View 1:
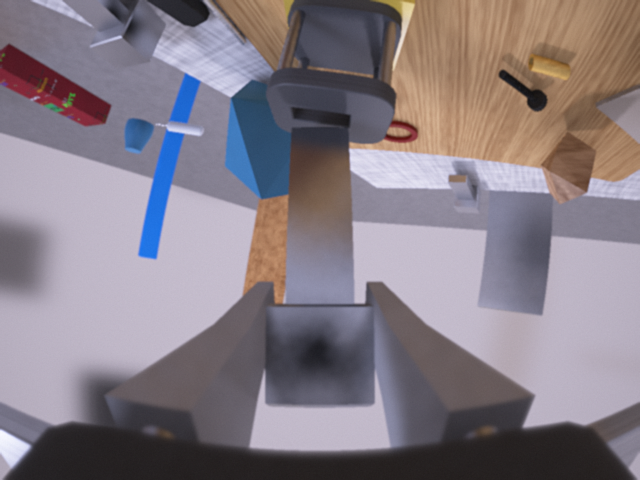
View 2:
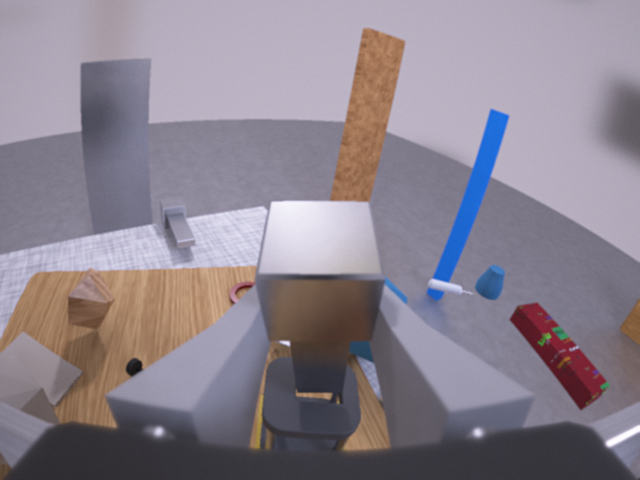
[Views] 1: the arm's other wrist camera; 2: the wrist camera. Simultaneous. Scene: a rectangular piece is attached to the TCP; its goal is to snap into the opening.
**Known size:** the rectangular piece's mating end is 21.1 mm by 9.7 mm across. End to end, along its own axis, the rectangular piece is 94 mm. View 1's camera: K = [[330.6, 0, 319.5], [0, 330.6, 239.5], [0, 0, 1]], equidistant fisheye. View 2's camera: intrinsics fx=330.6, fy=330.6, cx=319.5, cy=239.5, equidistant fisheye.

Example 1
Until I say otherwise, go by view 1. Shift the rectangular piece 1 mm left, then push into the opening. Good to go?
Not yet. Swing the rectangular piece's rear end 8° left and 13° away from the camera, pivoting on its tip. Then make that move, and push it straight in.
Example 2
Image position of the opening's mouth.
x=320, y=117
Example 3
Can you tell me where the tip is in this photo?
x=320, y=133
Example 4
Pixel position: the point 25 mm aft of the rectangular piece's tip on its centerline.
x=320, y=191
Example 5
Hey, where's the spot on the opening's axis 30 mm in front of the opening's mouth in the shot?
x=307, y=190
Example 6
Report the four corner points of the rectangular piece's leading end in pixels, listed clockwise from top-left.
x=293, y=127, x=346, y=127, x=344, y=139, x=295, y=139
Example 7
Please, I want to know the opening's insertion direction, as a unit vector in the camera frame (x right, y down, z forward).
[0.16, -0.98, 0.08]
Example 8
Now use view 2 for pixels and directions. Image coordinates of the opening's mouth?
x=319, y=392
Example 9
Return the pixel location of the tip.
x=319, y=384
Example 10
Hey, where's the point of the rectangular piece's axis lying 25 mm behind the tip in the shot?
x=319, y=361
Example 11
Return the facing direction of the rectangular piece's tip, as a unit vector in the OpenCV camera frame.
[0.00, 0.74, 0.67]
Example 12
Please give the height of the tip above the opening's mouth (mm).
7
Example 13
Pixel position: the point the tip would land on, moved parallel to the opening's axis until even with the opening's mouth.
x=317, y=391
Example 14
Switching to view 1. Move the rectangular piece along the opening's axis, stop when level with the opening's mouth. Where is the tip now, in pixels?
x=322, y=118
